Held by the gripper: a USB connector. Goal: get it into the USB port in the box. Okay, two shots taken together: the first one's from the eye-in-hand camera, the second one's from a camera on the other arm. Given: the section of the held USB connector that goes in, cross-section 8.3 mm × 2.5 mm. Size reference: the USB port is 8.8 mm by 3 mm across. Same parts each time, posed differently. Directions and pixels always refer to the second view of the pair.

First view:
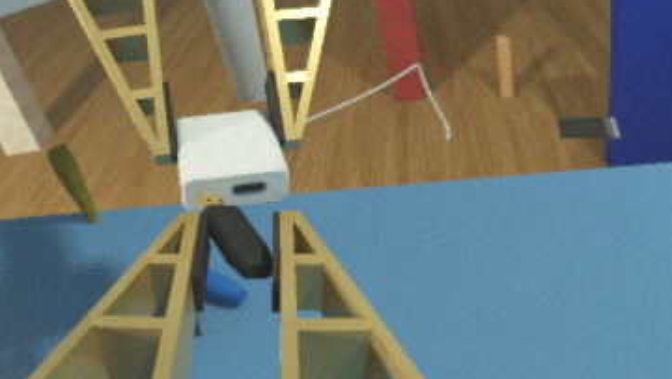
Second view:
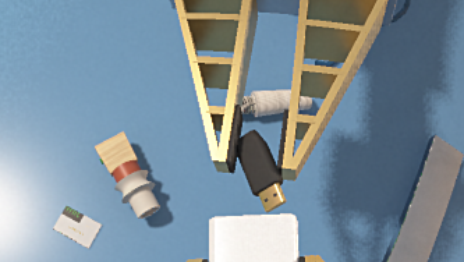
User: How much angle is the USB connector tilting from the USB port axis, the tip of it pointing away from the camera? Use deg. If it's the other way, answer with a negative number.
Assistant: -4
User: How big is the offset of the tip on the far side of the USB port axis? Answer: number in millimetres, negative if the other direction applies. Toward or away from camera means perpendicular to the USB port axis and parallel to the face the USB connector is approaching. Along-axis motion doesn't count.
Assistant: -2.1
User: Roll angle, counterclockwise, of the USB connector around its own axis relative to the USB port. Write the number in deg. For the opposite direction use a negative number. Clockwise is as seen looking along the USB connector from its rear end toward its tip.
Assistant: -28
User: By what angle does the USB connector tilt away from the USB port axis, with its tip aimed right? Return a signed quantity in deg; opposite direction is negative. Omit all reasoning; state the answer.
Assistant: 18
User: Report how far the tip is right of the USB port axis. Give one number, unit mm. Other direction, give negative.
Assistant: 11.2
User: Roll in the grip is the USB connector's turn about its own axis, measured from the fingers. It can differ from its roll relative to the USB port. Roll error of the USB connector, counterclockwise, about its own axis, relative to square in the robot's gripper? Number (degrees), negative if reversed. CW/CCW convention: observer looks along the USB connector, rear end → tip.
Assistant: -29
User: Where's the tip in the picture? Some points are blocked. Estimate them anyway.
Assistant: (276, 206)
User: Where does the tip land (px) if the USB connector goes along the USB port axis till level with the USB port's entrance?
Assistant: (276, 217)

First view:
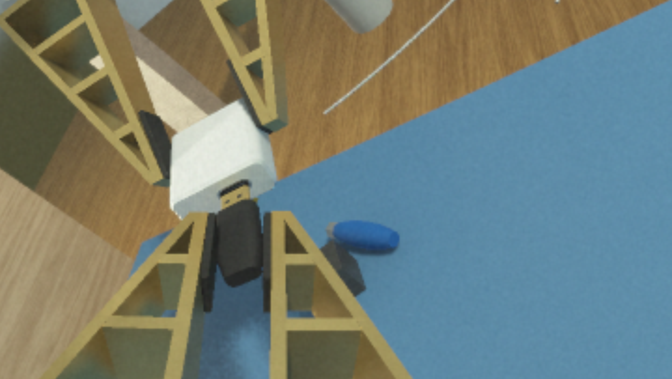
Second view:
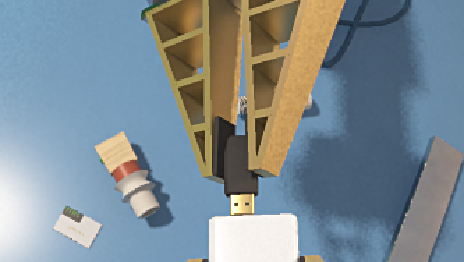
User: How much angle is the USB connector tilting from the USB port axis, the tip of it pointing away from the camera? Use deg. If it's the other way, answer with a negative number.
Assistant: 0
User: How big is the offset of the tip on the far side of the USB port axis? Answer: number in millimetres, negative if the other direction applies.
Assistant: -0.1
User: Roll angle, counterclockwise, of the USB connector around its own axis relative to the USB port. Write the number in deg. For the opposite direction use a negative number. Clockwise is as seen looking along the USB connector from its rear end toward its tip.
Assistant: 0
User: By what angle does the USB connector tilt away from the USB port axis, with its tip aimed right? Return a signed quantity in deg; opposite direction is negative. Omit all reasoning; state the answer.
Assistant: 0
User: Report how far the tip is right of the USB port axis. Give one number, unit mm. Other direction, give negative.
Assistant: -0.1
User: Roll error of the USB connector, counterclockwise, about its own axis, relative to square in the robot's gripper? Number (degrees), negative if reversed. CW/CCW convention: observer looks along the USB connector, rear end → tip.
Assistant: 28
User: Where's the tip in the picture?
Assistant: (242, 215)
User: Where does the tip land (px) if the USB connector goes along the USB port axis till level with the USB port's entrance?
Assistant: (242, 219)

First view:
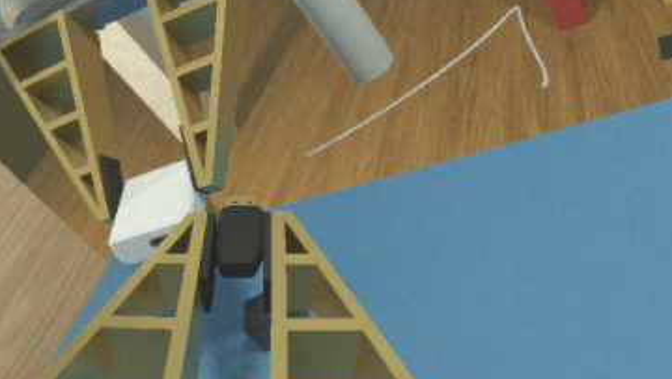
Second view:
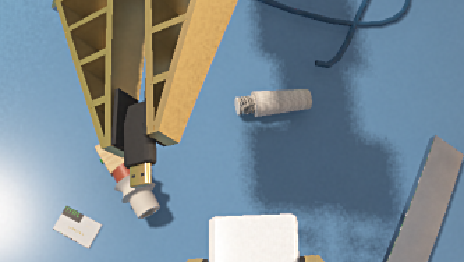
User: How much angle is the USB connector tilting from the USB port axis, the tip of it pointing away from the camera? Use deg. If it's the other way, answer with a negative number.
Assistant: 6
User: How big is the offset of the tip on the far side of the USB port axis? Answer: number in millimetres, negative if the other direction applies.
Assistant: -6.5
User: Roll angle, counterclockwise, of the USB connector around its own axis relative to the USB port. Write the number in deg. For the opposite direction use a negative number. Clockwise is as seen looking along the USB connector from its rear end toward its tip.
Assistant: -21
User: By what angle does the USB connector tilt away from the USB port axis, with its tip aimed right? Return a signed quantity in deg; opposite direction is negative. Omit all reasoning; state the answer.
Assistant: 3
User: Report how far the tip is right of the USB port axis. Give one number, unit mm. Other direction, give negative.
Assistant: -33.6
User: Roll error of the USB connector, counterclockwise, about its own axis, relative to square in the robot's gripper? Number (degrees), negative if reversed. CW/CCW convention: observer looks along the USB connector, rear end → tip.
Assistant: 0
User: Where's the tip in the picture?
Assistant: (140, 185)
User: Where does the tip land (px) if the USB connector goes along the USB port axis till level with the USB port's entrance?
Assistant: (139, 213)

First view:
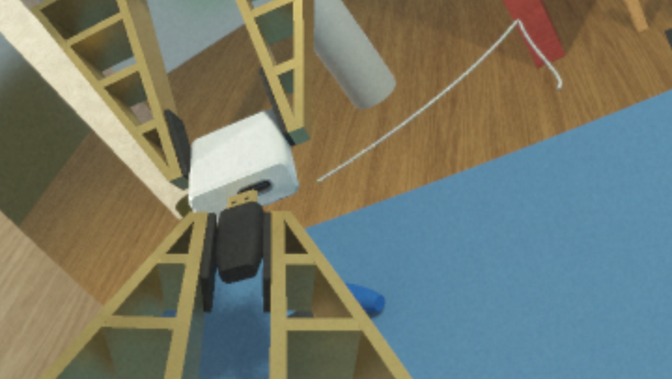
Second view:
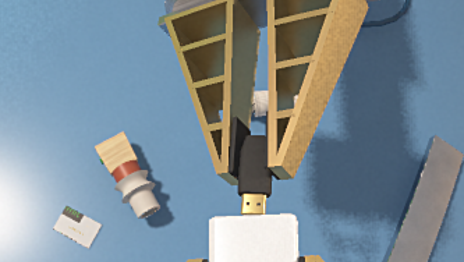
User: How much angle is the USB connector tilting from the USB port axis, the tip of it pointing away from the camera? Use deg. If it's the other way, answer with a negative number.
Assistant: -1
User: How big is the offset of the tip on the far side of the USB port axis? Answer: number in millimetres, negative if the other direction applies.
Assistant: -0.7
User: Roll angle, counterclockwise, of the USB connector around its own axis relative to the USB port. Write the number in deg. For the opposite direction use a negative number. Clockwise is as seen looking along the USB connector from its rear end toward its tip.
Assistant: -1
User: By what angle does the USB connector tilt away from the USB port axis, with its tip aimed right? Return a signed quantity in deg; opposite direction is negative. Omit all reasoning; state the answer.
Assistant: -5
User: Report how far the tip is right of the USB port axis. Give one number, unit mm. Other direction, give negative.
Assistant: 3.4
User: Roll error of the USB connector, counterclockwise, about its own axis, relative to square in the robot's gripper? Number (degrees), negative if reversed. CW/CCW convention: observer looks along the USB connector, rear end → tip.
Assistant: 20
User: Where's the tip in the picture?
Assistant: (252, 214)
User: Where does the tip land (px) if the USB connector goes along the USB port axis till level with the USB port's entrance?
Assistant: (253, 219)

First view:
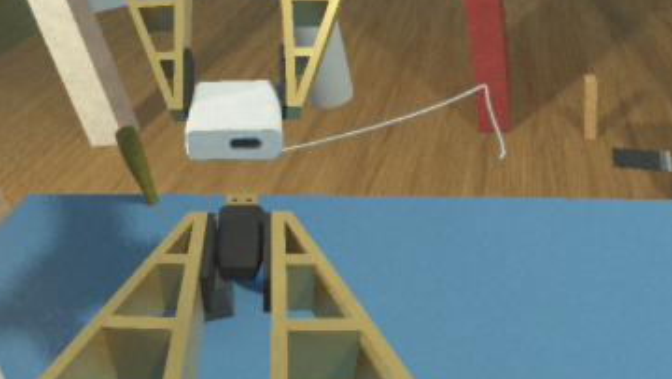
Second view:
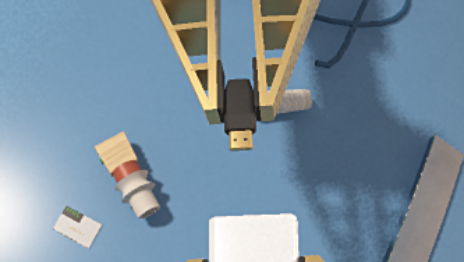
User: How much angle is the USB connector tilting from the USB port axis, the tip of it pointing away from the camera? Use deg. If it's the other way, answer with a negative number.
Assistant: 0
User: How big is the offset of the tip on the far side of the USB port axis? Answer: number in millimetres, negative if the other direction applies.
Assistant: 0.0
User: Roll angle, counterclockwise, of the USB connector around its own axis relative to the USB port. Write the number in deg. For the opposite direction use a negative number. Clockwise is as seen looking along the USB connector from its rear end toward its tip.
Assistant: 0
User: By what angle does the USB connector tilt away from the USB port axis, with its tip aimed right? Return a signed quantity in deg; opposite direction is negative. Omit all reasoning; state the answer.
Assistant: 0
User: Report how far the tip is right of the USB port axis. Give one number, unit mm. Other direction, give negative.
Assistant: 0.0
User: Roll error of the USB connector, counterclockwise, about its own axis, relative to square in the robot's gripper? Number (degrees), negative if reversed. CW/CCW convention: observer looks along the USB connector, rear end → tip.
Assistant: 0
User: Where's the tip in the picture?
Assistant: (240, 149)
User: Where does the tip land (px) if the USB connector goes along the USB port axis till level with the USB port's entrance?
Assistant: (242, 219)

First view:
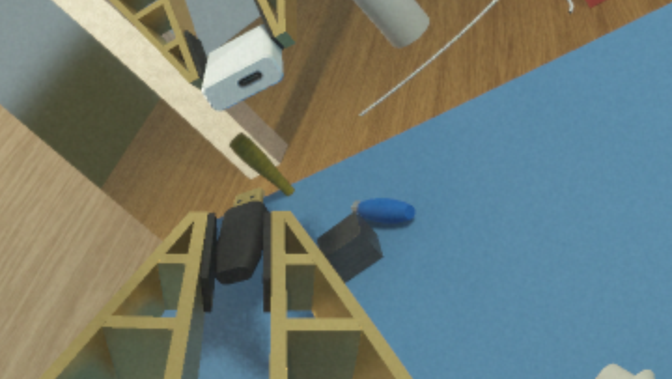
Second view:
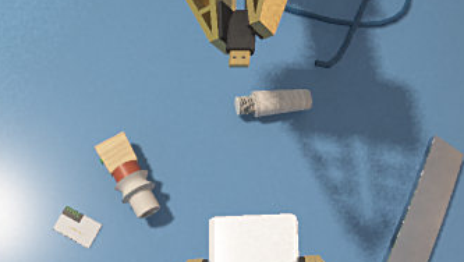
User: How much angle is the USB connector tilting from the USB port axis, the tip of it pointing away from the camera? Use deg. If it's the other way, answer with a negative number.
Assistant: 1
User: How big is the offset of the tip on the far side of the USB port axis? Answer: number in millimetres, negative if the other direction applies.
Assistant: 2.2
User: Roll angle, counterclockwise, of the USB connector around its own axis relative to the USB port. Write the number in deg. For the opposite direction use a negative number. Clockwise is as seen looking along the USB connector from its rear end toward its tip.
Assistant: -2
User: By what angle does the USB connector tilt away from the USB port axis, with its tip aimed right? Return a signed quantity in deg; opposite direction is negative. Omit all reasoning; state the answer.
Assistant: -6
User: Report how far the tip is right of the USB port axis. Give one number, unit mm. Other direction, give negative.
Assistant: 0.2
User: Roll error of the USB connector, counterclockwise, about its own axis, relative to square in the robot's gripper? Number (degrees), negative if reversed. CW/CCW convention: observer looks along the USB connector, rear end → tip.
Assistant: 27
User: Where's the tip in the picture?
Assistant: (238, 66)
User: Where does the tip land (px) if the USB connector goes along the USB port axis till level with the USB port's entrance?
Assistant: (243, 221)
